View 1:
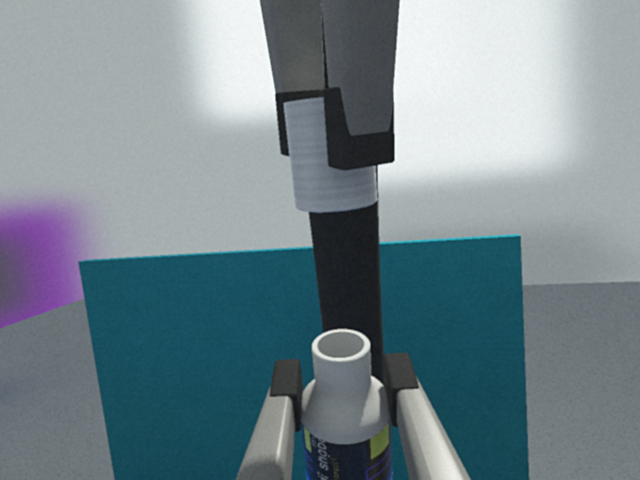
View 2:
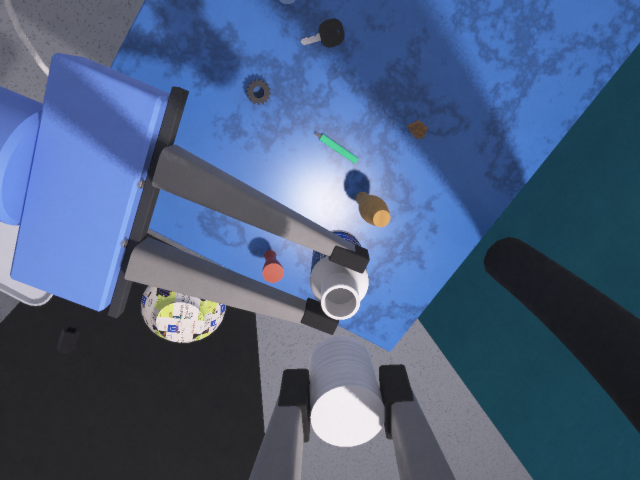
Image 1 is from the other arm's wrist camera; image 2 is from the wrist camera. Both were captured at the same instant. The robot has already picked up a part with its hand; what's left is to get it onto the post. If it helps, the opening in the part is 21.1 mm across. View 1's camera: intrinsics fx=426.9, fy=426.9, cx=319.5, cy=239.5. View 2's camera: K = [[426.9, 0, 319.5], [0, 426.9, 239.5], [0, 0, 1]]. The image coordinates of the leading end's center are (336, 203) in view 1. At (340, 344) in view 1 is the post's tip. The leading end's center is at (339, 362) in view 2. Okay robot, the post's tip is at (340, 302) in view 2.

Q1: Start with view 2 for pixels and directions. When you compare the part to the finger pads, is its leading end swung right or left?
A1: Left
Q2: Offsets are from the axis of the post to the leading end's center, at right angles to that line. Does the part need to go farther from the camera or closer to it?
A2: Closer to the camera, by 0.9 mm.
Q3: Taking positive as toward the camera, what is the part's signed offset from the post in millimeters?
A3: -0.9 mm
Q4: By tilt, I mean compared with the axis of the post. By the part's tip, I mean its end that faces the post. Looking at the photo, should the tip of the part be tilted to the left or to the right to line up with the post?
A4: To the right.
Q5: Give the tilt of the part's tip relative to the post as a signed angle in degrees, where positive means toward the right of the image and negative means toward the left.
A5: -4°
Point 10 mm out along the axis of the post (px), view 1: (339, 319)
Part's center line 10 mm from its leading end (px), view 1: (333, 171)
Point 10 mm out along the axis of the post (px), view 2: (340, 311)
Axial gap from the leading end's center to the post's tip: 51.2 mm
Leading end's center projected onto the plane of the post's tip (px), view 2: (337, 304)
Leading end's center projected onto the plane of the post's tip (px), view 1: (345, 345)
